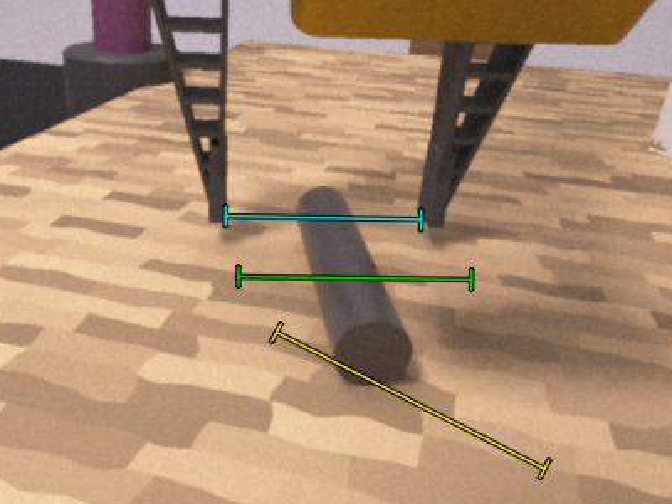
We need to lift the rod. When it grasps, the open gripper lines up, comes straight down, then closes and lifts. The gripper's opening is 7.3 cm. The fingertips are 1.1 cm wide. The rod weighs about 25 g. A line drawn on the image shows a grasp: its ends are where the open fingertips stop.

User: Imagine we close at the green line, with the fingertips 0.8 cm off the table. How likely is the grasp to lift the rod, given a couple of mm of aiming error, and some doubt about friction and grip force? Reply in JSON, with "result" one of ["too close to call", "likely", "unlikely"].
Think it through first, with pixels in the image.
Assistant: Open fingertips: (238, 276) and (471, 279)
Way in: clear.
The fingers overlap it by 1.2 cm from their tips.
Width at the pads: 1.9 cm
Once gripped, the pads press on it head-on.
Weight: about 25 g
Center of mass: (341, 268), 0.3 cm horizontally from the middle of where it's gripped
The pads can hold that.
Answer: {"result": "likely"}
